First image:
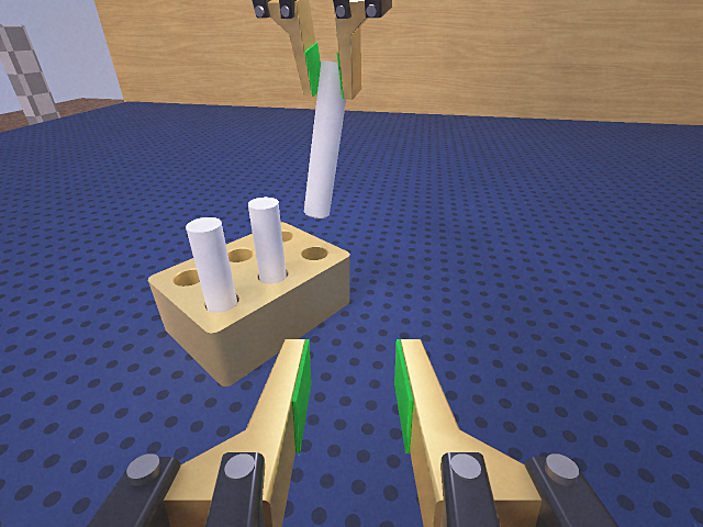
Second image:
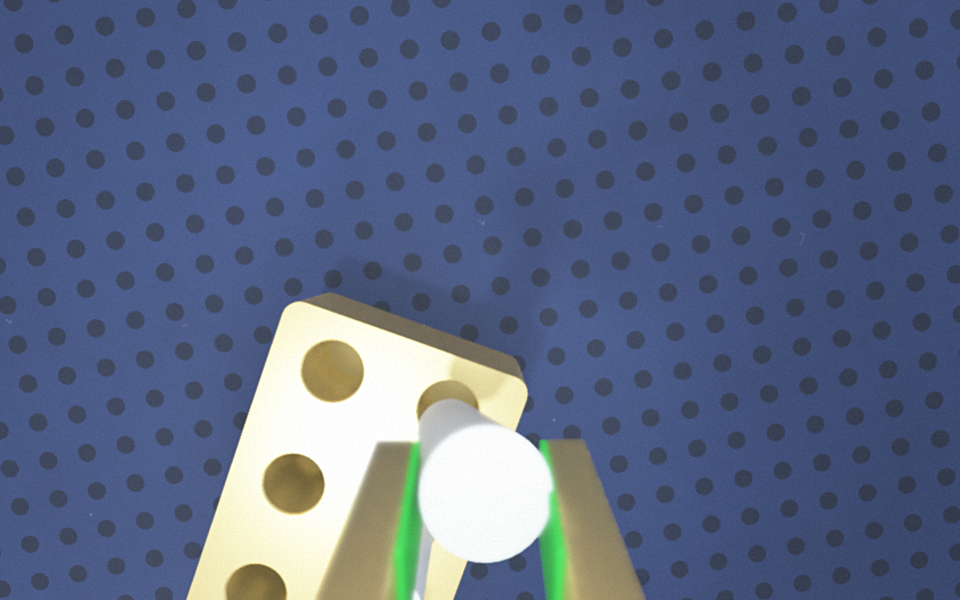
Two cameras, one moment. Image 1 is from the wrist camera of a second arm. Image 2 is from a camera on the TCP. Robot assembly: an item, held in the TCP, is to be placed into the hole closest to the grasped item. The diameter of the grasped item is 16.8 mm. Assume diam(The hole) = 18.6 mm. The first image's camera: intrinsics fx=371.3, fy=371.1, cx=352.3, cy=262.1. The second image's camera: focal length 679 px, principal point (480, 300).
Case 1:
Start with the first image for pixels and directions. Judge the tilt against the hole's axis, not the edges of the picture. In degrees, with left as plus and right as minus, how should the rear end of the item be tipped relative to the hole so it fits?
+10°

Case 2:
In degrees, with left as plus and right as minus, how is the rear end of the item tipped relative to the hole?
-10°

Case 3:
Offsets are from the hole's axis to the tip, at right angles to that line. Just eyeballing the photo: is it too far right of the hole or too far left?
It's too far right.

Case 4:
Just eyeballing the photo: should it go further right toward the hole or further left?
It should go further left.

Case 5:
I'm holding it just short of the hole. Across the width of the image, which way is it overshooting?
To the right.

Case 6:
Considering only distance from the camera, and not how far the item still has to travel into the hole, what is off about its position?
It is too far from the camera

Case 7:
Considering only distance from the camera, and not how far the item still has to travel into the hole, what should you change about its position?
Move it closer to the camera

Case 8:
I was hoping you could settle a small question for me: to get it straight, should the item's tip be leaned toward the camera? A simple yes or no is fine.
No
